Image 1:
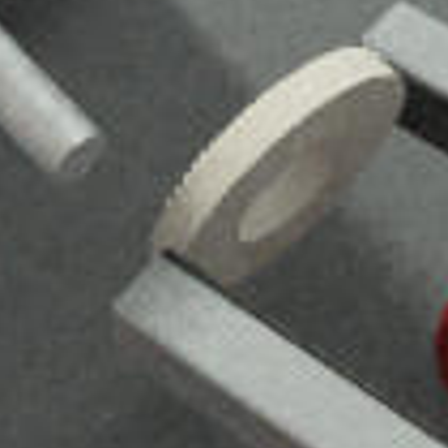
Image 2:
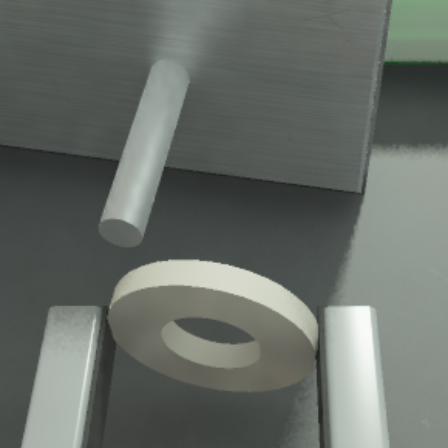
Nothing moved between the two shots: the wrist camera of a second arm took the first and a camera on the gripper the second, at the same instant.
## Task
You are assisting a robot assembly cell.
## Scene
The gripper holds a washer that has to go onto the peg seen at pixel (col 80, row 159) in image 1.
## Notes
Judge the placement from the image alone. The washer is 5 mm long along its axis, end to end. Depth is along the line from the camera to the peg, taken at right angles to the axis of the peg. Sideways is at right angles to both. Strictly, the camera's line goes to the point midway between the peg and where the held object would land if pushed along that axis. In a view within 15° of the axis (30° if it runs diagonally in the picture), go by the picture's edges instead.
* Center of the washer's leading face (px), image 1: [264, 159]
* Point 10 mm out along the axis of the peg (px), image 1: [139, 222]
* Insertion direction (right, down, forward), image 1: [-0.64, -0.63, 0.43]
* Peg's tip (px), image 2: [120, 233]
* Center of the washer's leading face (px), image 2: [217, 319]
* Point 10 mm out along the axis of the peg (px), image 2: [105, 282]
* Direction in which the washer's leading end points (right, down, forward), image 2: [0.15, -0.88, 0.45]
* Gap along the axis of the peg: 10.7 mm
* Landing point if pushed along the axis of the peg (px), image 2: [229, 267]
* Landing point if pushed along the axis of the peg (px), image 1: [202, 96]
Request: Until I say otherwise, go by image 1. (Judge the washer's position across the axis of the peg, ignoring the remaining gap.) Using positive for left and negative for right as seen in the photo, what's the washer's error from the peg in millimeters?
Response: -14.6 mm
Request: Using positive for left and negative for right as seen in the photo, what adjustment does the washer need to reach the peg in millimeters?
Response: +14.6 mm
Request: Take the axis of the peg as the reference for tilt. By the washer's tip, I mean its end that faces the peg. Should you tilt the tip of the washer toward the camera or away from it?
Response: away
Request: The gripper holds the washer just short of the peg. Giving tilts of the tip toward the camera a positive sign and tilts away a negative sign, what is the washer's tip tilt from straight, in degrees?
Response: +2.2°
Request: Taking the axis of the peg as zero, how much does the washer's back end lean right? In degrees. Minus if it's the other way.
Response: -1.4
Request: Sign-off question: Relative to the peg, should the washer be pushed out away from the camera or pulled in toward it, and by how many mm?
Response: In toward the camera, 11.9 mm
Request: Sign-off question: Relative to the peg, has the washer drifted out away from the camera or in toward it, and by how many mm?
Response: Out away from the camera, 11.9 mm
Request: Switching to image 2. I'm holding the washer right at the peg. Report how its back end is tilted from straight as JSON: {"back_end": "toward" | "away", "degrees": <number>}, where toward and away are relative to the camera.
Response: {"back_end": "away", "degrees": 2.6}
